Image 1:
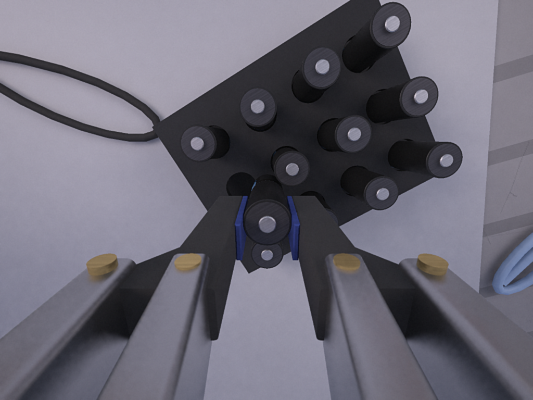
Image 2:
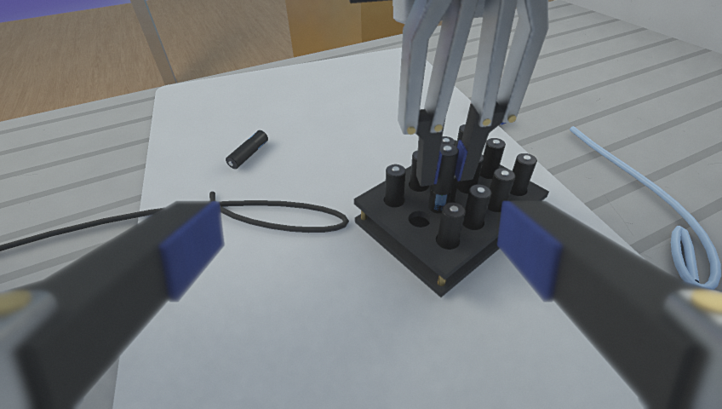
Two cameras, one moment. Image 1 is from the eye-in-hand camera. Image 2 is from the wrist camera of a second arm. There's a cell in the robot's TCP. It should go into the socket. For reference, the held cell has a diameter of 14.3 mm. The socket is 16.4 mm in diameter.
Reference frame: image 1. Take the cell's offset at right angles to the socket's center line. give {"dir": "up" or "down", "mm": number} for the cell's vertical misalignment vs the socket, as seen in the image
{"dir": "up", "mm": 1}
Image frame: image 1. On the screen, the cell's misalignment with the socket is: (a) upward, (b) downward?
(a) upward
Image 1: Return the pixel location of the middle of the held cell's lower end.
[267, 188]
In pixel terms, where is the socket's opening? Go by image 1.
[241, 187]
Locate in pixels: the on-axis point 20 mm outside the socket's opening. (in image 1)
[237, 196]
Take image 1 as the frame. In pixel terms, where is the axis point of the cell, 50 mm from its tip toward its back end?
[267, 223]
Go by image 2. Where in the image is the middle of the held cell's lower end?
[438, 206]
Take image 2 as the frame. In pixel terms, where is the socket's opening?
[419, 219]
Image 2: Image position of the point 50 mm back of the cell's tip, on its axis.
[447, 149]
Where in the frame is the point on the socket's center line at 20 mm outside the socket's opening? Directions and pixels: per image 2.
[421, 198]
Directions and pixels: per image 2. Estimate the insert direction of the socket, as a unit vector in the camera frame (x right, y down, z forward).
[0.03, 0.72, 0.69]
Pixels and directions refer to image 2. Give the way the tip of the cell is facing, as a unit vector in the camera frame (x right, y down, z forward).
[0.03, 0.72, 0.69]
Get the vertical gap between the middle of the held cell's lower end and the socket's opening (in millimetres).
9 mm
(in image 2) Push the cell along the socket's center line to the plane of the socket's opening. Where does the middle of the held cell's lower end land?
[436, 215]
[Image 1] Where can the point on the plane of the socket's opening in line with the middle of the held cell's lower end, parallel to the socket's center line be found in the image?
[267, 185]
